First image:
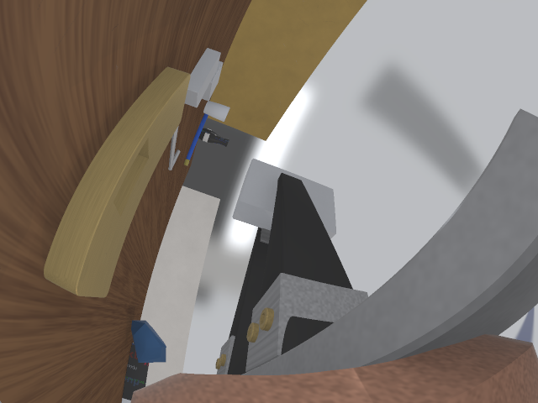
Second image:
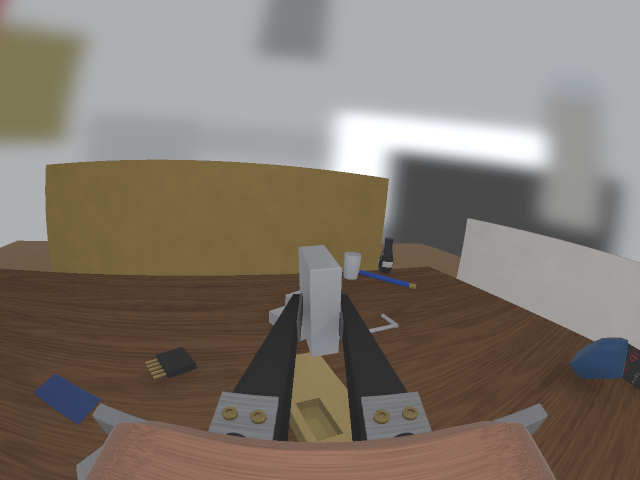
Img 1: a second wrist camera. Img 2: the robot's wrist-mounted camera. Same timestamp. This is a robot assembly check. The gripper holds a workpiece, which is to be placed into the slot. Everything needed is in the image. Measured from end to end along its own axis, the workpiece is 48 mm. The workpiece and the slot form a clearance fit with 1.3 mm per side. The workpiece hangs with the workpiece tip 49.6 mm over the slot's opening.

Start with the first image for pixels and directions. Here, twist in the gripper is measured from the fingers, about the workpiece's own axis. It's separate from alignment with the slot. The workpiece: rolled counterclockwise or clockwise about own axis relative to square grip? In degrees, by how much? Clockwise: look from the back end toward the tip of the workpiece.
counterclockwise, 13.2°

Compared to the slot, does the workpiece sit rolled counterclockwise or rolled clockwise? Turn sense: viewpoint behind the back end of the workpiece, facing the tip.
clockwise

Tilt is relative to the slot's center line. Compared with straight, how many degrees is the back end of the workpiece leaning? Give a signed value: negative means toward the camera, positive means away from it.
-8.3°

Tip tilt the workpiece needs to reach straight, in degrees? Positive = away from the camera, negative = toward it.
-8.3°

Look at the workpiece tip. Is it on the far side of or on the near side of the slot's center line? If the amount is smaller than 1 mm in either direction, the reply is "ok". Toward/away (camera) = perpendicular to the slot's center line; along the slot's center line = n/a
far side

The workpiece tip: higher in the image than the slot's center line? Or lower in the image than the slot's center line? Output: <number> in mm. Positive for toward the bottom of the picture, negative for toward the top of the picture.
-12.8

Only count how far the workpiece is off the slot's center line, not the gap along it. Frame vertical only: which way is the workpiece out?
Toward the top

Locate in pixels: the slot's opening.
(132, 176)

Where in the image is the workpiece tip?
(242, 186)

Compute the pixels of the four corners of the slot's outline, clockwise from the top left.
(148, 137), (148, 158), (120, 217), (113, 201)

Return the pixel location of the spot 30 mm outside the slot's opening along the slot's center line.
(195, 199)

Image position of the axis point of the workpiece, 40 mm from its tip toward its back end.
(315, 212)

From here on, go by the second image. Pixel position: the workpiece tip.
(318, 337)

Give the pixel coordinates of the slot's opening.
(318, 418)

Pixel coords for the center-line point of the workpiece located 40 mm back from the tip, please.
(318, 272)

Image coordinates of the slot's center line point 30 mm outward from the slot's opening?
(322, 383)

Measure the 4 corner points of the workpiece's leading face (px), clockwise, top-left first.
(302, 324), (323, 321), (336, 352), (312, 356)

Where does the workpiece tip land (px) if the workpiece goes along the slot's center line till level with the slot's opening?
(311, 399)

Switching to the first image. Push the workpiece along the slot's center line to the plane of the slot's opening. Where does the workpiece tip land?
(148, 152)
